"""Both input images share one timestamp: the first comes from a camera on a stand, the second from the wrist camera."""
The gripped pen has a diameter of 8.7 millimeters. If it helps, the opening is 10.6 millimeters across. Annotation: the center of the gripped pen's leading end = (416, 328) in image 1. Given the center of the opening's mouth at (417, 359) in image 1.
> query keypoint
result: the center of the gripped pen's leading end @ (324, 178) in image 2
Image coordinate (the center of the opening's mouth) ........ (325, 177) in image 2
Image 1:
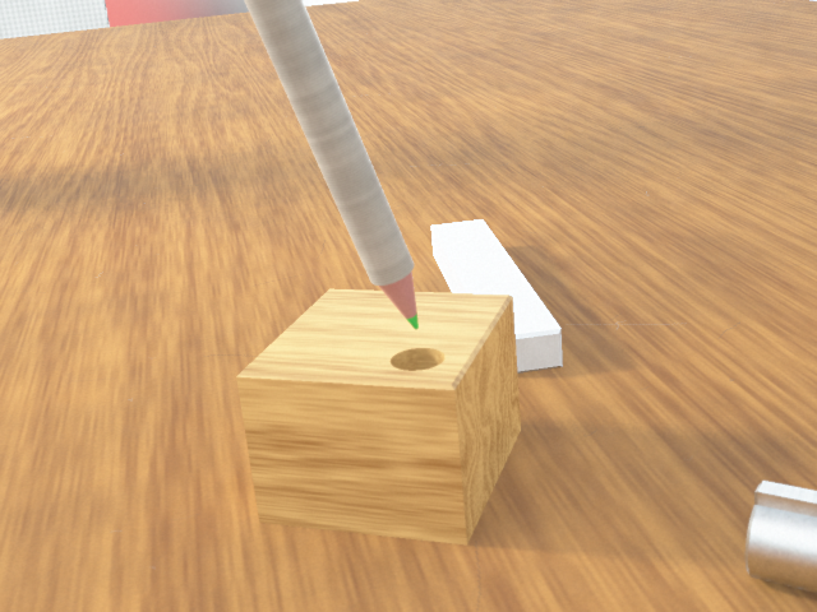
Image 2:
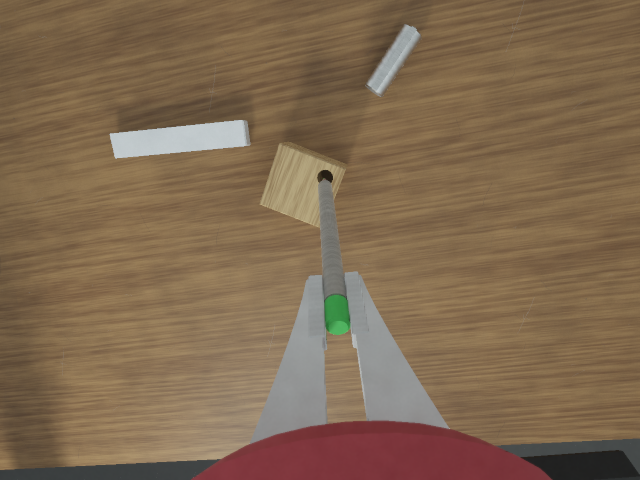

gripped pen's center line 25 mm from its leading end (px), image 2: (325, 195)
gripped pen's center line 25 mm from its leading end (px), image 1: (367, 216)
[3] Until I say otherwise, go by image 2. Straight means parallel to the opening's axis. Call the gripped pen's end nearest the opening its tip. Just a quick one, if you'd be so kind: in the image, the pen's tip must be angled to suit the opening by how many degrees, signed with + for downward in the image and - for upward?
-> +16°
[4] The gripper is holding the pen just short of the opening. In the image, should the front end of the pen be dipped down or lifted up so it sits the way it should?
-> down
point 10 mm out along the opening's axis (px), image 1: (413, 310)
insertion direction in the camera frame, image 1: [0.09, 0.94, 0.34]
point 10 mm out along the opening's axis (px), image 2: (323, 179)
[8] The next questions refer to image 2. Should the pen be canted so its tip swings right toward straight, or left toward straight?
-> Right
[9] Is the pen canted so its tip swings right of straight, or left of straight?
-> Left
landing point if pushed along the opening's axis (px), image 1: (419, 358)
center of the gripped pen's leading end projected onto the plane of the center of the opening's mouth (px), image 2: (325, 177)
